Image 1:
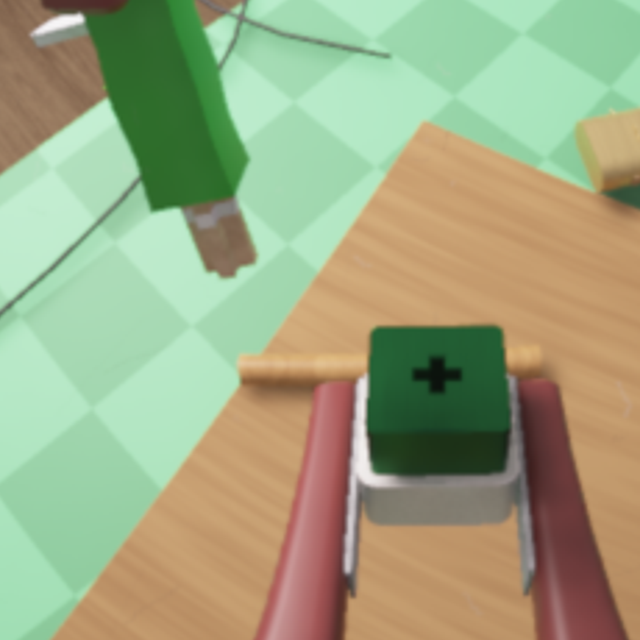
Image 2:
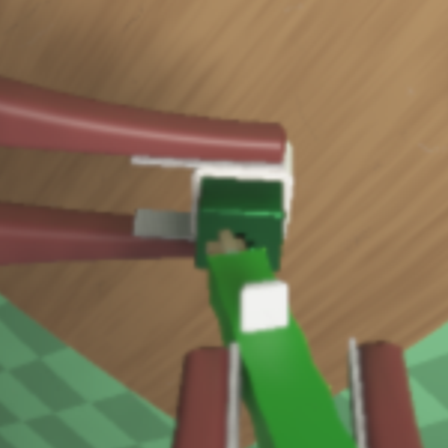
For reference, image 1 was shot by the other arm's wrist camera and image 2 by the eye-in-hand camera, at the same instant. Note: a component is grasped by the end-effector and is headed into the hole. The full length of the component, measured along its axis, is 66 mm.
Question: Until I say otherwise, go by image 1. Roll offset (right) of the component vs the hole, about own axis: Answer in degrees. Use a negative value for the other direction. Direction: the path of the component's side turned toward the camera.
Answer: 3
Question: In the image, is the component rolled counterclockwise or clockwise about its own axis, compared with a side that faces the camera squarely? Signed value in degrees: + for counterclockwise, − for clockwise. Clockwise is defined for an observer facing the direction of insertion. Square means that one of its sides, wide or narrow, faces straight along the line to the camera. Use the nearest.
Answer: -21
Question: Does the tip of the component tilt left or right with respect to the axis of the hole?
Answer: Right
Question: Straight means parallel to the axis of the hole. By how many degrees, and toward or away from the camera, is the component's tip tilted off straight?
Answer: 15 degrees, toward the camera.
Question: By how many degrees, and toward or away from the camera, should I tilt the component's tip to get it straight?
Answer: 15 degrees, away from the camera.
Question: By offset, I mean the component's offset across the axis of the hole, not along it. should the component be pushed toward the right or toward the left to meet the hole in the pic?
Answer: toward the right
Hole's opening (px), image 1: [437, 374]
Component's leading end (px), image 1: [232, 265]
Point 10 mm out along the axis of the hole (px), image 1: [437, 325]
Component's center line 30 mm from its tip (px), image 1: [143, 16]
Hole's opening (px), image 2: [239, 244]
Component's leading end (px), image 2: [224, 244]
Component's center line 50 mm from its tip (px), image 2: [298, 432]
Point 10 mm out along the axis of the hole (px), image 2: [238, 277]
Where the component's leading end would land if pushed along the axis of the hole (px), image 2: [229, 161]
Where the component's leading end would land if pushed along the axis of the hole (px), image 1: [260, 389]
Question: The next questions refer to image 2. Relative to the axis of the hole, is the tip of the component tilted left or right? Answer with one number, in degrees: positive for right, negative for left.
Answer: -13
